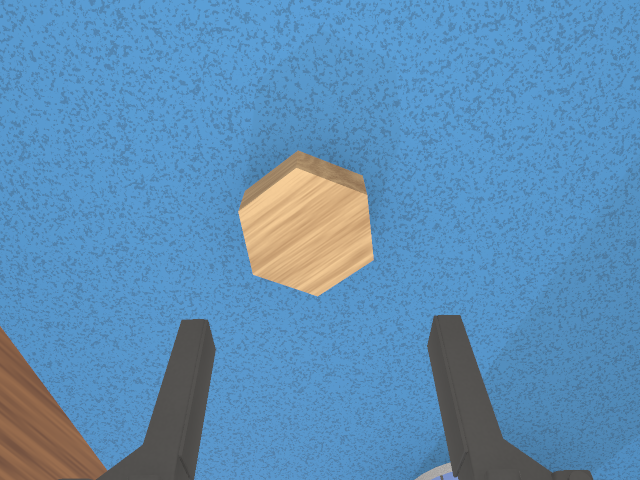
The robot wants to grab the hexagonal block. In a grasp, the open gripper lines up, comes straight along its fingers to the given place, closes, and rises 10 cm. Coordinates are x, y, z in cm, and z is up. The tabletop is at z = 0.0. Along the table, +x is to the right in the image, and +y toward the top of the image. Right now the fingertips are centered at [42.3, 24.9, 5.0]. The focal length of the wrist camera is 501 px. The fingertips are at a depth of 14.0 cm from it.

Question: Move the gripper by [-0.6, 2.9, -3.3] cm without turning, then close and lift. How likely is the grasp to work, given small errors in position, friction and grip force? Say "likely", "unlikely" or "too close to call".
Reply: too close to call

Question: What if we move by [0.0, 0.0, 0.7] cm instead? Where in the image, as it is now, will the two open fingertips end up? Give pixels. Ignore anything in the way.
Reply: [207, 350] and [435, 347]

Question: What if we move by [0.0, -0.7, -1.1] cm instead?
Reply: [221, 330] and [420, 327]
